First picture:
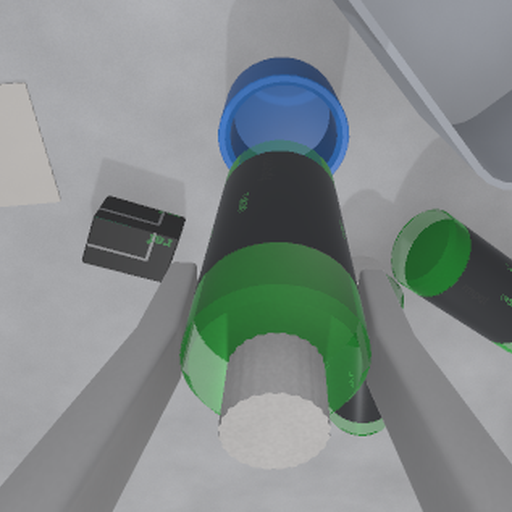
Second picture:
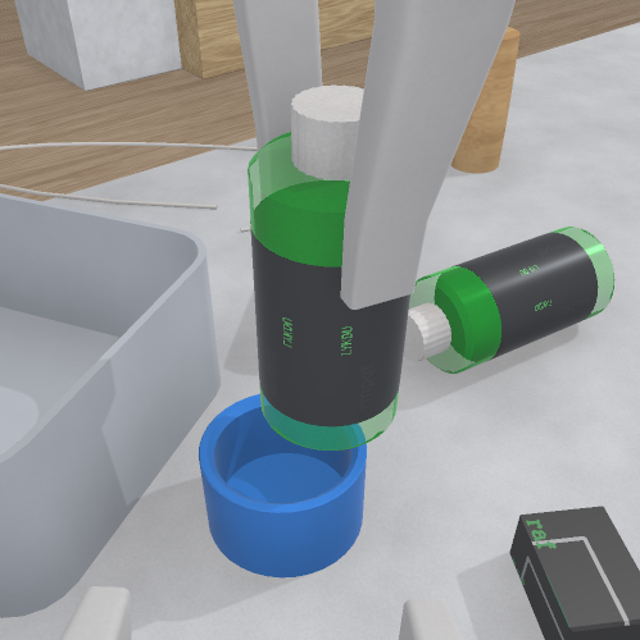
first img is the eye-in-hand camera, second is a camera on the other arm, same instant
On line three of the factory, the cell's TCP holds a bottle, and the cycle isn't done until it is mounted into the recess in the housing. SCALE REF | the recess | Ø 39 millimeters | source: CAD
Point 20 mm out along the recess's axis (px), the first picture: [286, 163]

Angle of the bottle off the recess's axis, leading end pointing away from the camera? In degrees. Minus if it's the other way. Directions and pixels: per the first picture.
+1
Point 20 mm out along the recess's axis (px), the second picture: [280, 392]
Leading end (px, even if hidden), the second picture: [328, 404]

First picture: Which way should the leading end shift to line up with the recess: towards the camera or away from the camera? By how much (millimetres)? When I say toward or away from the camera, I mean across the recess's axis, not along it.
Towards, 13.5 mm

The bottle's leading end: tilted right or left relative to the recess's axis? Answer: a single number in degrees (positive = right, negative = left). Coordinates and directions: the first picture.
+2

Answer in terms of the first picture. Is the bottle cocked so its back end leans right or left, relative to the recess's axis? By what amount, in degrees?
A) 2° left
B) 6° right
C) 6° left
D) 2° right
A
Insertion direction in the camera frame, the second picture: [0.01, 0.77, 0.64]
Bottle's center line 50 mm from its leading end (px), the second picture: [333, 251]
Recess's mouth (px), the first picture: [284, 138]
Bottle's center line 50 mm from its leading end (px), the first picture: [277, 287]
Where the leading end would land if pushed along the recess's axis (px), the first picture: [279, 172]
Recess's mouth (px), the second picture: [282, 445]

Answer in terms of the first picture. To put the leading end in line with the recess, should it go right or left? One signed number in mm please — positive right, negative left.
+2.8

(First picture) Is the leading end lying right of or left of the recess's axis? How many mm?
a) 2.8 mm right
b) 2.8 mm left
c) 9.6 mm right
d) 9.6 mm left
b
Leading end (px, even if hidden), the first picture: [280, 187]
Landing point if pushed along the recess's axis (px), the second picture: [328, 433]
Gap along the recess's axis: 11.1 mm
